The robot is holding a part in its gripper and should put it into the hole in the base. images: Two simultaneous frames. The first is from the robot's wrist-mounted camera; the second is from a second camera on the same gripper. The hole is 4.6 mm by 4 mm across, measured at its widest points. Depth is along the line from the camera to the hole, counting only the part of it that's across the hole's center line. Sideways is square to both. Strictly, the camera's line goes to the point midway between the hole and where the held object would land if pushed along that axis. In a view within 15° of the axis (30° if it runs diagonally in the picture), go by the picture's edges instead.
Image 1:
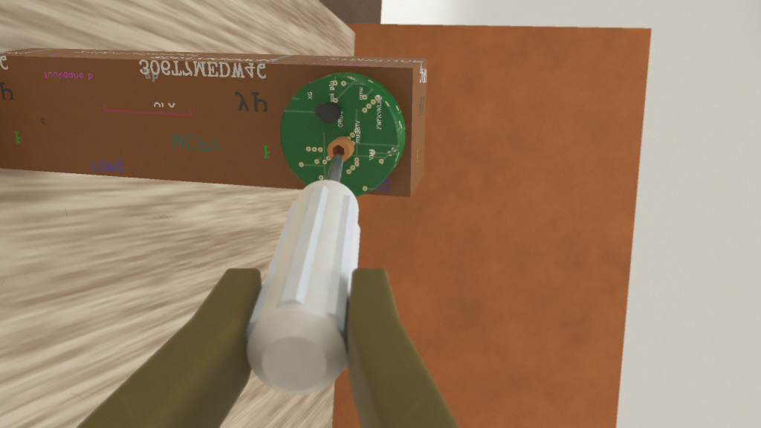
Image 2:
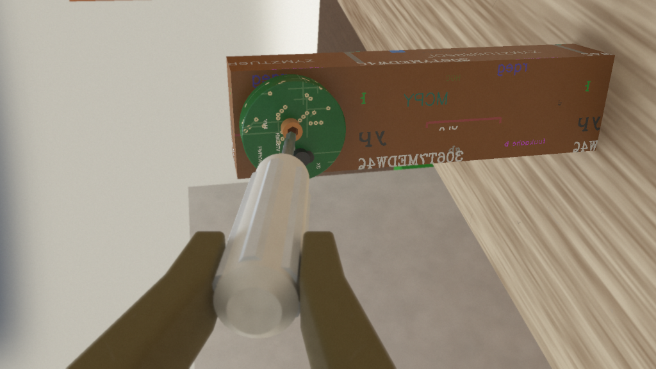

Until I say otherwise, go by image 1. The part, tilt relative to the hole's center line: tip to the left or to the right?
left

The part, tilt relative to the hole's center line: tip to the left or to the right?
left

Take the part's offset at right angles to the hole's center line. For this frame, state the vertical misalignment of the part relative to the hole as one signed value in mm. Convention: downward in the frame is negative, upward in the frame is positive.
-0.9 mm

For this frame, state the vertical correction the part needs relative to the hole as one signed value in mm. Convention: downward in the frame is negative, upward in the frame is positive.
+0.9 mm

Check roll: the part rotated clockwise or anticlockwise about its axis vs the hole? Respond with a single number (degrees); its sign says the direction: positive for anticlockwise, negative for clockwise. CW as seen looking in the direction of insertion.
0.0

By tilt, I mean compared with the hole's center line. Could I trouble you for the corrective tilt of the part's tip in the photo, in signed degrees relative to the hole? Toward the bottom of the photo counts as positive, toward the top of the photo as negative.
+2.2°
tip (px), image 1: [337, 159]
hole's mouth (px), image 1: [338, 151]
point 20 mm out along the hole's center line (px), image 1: [320, 166]
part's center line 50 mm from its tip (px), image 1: [325, 215]
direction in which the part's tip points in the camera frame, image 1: [0.00, -0.36, 0.93]
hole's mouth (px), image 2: [292, 132]
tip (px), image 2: [291, 136]
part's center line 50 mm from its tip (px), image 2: [281, 184]
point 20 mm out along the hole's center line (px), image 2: [301, 149]
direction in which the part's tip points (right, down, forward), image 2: [0.00, -0.36, 0.93]
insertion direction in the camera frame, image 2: [-0.22, -0.39, 0.90]
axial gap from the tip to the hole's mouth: 7.5 mm
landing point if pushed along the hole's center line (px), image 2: [288, 130]
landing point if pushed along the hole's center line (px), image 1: [343, 154]
